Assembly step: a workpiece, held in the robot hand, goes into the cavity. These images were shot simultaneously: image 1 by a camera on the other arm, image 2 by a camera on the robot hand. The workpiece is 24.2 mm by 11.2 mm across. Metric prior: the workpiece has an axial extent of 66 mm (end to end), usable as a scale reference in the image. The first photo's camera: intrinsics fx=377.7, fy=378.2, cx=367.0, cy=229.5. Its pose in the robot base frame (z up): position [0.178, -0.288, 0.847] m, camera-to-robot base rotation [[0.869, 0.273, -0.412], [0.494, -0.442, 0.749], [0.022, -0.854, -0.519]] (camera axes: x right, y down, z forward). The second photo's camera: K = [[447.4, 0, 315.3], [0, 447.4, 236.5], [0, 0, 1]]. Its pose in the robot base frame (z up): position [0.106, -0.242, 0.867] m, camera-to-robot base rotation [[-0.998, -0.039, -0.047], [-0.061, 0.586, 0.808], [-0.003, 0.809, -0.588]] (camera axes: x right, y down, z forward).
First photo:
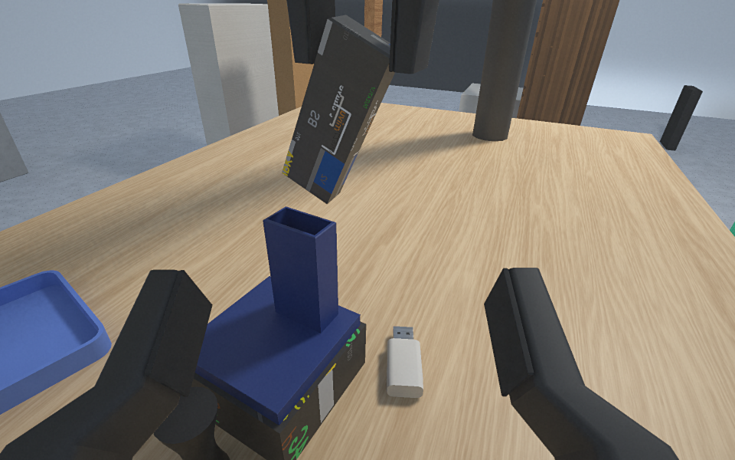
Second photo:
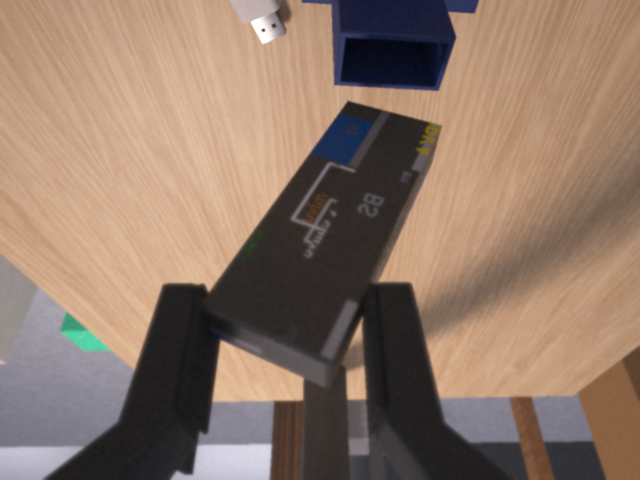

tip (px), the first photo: (310, 184)
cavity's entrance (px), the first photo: (299, 220)
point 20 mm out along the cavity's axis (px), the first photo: (295, 178)
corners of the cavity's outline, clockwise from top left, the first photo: (267, 219), (286, 207), (331, 222), (314, 235)
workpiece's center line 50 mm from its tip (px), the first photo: (349, 80)
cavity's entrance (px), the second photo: (392, 63)
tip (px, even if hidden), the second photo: (391, 129)
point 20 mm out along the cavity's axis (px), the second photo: (401, 114)
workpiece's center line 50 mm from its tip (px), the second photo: (306, 276)
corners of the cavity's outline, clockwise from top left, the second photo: (345, 37), (449, 43), (435, 87), (340, 81)
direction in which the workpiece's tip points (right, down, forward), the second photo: [0.42, -0.70, 0.57]
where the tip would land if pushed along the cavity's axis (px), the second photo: (386, 97)
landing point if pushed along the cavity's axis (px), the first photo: (312, 211)
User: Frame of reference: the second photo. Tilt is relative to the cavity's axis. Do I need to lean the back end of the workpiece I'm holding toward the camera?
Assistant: No.
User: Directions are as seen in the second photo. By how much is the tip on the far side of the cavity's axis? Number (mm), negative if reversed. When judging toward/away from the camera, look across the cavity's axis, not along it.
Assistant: 9.8
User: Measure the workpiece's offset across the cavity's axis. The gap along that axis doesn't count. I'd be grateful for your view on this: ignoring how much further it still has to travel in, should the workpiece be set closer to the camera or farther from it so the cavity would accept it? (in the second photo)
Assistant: closer
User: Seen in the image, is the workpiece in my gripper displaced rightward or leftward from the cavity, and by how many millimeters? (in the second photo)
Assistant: Leftward, 2.7 mm
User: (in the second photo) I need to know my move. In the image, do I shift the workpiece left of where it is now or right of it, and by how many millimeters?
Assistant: Right of it, 2.7 mm
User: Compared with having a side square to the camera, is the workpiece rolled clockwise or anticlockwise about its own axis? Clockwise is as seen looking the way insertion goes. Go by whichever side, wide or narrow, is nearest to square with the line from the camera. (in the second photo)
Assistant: anticlockwise
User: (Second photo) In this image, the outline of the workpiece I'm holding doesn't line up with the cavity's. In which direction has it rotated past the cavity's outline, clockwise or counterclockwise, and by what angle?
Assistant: Counterclockwise, 4°.
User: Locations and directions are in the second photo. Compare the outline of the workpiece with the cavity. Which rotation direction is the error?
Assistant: Counterclockwise
